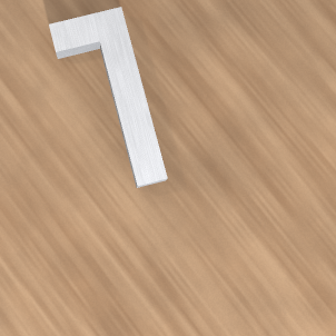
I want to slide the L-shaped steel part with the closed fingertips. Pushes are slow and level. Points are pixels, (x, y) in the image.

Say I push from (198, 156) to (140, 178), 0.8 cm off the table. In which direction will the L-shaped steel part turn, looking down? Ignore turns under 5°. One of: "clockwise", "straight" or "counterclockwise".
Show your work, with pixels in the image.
In the image, it goes mostly left.
The center of mass is at (117, 84).
The push's line passes below the center of mass.
Pushing left, below the center of mass, turns it clockwise.
Answer: clockwise
